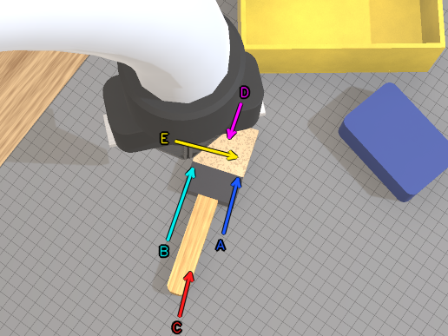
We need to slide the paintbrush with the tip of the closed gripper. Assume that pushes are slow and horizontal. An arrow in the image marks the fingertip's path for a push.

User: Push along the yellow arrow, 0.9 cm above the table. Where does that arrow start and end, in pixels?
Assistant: From [175, 141] to [235, 156]

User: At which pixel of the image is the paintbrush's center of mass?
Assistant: [210, 192]

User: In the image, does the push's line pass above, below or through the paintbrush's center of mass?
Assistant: Above it

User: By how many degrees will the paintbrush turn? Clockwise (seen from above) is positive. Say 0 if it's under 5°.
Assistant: 26
